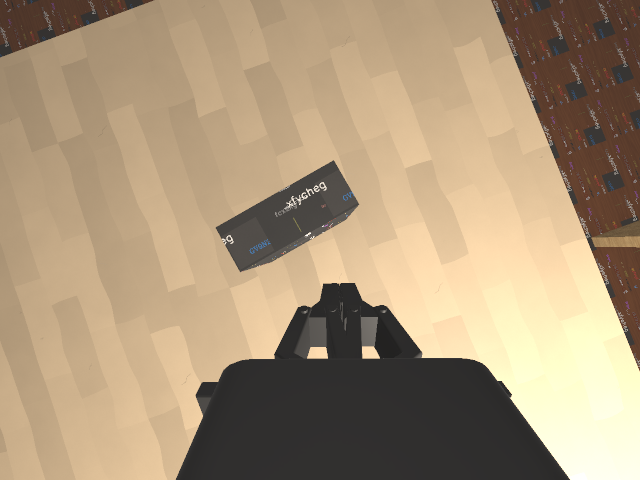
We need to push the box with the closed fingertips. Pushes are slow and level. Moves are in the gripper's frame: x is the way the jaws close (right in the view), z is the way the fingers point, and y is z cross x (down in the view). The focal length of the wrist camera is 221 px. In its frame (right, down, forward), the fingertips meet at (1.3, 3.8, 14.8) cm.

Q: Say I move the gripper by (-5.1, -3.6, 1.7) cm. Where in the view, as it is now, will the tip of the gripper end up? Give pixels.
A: (263, 237)

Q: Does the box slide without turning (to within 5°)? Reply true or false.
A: false
